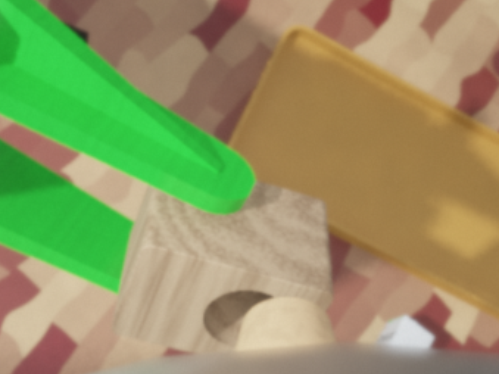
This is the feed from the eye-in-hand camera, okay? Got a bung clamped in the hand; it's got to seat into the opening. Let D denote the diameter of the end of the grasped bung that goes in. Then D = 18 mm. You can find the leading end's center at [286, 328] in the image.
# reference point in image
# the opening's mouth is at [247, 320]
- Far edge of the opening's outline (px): [247, 348]
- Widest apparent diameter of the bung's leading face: 89 px
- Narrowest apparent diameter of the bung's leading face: 59 px
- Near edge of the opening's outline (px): [246, 290]
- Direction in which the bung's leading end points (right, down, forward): [0.00, -0.64, 0.77]
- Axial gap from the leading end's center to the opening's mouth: 26.1 mm
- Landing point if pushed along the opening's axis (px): [283, 217]
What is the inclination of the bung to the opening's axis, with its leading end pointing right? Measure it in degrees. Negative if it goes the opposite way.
0
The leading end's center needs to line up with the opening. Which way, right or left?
Left
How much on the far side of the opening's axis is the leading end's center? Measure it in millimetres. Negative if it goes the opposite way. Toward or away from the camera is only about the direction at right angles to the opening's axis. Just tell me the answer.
-28.8
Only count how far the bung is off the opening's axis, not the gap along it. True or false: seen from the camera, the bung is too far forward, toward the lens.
True
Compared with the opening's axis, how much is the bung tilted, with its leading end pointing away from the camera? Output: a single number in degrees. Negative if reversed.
1
